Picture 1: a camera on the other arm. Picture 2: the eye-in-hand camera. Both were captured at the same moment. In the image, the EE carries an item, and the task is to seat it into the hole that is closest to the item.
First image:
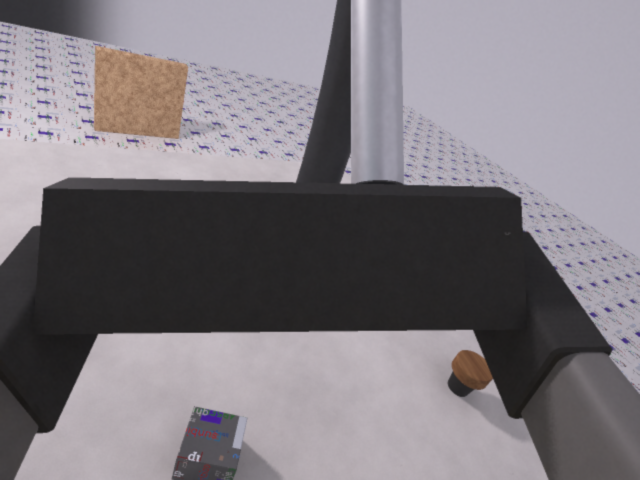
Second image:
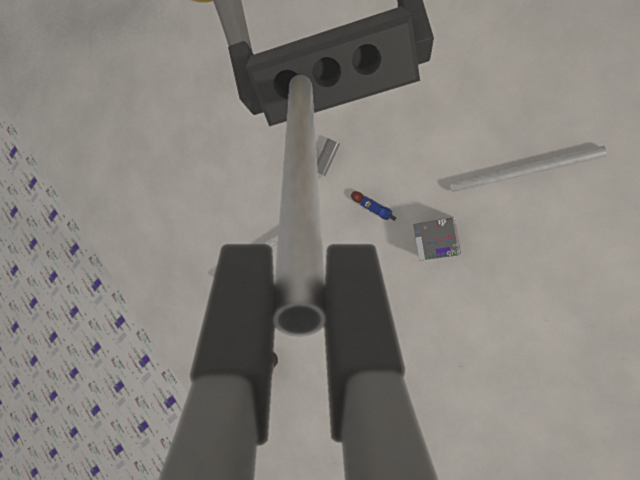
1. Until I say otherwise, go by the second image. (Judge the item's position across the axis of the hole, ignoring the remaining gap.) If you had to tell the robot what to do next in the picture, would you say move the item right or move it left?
I'd say move it left.
